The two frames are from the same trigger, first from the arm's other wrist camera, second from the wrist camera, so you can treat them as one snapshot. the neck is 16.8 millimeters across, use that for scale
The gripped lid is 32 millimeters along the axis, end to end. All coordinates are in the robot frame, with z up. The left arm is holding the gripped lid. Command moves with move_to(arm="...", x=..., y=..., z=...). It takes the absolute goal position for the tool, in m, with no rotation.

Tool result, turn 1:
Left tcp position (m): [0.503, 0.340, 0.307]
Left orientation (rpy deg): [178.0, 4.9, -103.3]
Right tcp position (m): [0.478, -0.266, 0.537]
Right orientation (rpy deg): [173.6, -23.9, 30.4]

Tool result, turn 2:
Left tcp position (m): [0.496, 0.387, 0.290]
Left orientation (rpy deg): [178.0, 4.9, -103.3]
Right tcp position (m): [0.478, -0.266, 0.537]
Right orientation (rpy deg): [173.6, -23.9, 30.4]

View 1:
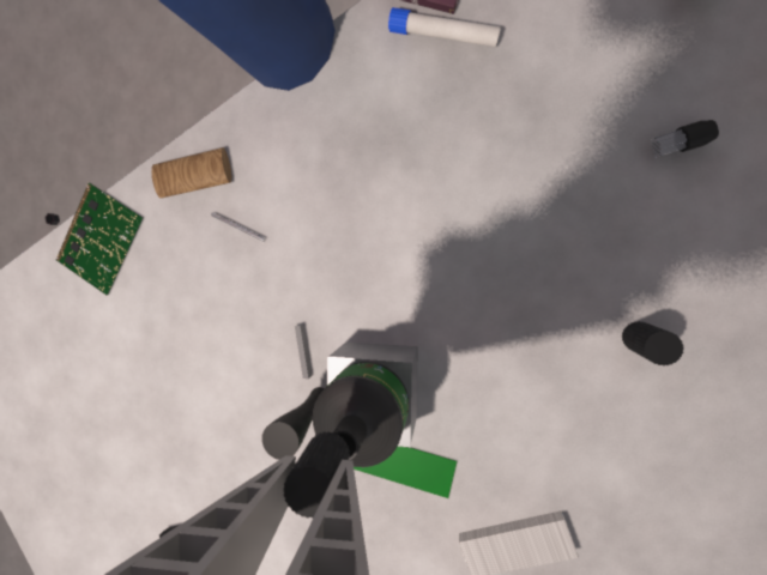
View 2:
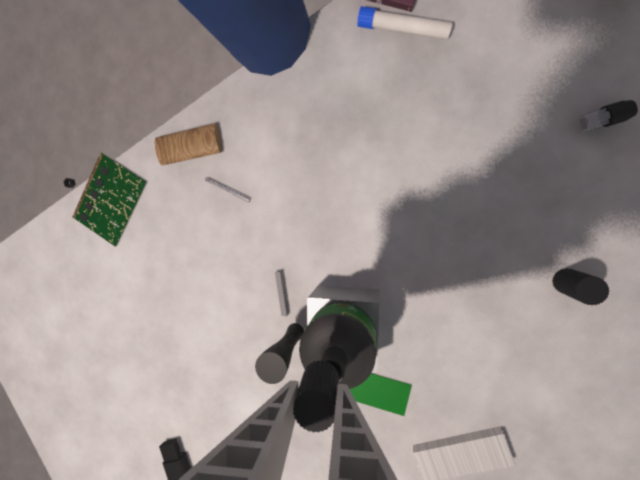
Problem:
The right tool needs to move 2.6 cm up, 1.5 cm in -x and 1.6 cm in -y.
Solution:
move_to(arm="right", x=0.463, y=-0.282, z=0.563)
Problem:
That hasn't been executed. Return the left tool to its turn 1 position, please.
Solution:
move_to(arm="left", x=0.503, y=0.340, z=0.307)
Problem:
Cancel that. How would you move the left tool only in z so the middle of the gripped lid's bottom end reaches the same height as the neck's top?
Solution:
move_to(arm="left", x=0.496, y=0.387, z=0.278)
